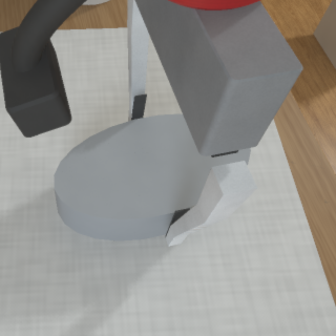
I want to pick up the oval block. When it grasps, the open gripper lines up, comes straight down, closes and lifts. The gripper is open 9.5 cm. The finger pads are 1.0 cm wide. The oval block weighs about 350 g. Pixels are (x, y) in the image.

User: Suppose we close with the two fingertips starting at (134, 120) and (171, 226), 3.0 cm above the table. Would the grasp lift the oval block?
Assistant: Yes
